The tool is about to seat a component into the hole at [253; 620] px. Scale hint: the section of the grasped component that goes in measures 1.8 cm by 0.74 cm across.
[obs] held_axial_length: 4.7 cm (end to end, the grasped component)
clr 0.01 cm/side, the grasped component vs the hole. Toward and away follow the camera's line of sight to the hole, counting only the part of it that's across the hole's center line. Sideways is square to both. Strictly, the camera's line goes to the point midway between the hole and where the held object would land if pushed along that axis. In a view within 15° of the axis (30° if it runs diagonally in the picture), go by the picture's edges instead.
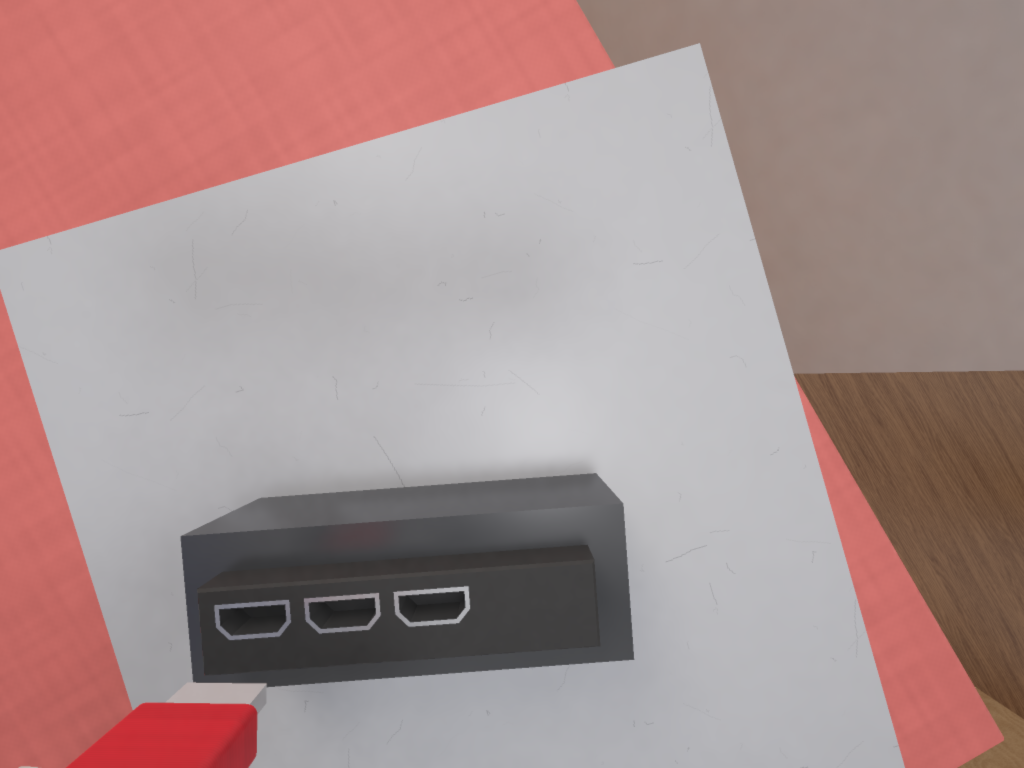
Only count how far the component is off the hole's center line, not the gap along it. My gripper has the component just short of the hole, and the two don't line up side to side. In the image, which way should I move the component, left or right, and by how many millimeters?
Left, 9 mm
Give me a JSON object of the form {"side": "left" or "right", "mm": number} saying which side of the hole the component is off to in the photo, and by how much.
{"side": "right", "mm": 9}
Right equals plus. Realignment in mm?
-9 mm
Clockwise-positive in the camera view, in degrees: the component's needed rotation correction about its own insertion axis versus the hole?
-5°
